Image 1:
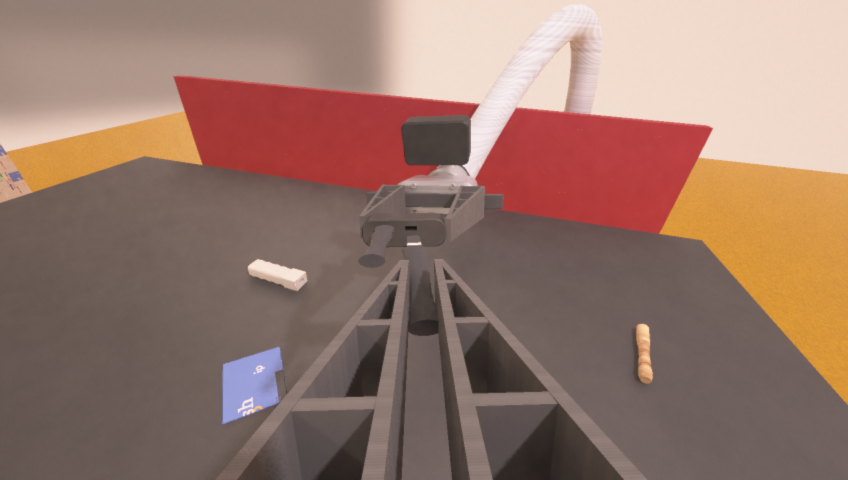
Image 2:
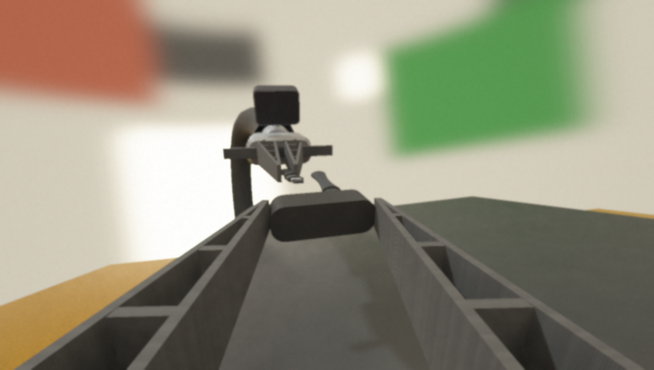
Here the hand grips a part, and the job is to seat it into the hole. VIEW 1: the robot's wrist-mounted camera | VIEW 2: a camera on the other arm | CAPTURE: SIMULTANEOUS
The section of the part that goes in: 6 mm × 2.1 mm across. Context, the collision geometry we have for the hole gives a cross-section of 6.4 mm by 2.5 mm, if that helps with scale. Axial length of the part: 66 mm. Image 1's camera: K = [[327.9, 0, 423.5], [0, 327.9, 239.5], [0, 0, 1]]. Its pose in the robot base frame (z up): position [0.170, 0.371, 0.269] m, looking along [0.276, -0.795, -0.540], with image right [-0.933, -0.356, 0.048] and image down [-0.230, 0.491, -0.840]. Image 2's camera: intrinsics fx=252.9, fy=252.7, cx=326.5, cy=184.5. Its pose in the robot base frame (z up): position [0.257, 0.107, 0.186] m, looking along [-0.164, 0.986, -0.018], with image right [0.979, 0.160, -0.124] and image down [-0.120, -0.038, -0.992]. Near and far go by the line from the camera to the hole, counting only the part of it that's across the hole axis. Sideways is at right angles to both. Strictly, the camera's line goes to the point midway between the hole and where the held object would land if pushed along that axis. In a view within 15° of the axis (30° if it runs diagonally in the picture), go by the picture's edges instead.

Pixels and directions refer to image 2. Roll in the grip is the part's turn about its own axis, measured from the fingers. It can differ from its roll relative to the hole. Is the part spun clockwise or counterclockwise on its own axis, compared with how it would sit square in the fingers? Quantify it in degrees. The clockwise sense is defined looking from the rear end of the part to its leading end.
0°

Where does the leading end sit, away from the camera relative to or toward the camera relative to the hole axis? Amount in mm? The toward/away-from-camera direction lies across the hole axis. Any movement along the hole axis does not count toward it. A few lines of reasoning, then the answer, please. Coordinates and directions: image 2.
Image 2: leading end at [299, 182], hole at [310, 202]
Image 1: leading end at [413, 237], hole at [410, 228]
Let g be the gap along the axis, d the offset away from image 2's camera, and s the offset to the right in image 2
s ≈ -0.5 mm
In image 2 it looks 13.1 mm out along the axis: 0.38 g - 0.93 d - 0.01 s = 13.1
In image 1 it looks 4.0 mm out along the axis: 0.25 g + 0.93 d - 0.27 s = 4.0
Solving: g = 26.9 mm, d = -3.1 mm
Answer: toward, 3.1 mm

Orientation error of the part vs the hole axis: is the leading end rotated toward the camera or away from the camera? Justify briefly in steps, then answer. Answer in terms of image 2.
Leading end at [299, 182]
50 mm back along its center line: [287, 173]
If it were straight, that would be at [291, 165]
The difference has a component of 6.1 px away from the camera
At about 1.27 px/mm, that's 6.1 / 1.27 = 4.8 mm
Its rear end leans asin(4.8 / 50) = 6° that way, so its leading end points toward the camera
Answer: toward

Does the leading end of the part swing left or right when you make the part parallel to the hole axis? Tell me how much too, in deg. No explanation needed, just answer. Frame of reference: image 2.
left, 7°

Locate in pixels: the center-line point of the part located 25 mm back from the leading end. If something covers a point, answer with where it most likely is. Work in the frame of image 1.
[416, 261]

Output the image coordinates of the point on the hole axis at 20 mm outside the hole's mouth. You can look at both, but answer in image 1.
[410, 238]

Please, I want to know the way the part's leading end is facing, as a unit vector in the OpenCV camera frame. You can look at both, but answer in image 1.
[-0.09, -0.40, 0.91]

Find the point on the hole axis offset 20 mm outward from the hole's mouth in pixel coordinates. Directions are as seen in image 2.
[304, 190]

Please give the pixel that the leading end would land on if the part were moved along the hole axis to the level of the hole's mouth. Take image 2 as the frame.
[306, 197]

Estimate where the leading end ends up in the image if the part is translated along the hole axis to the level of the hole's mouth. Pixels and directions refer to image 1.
[413, 223]
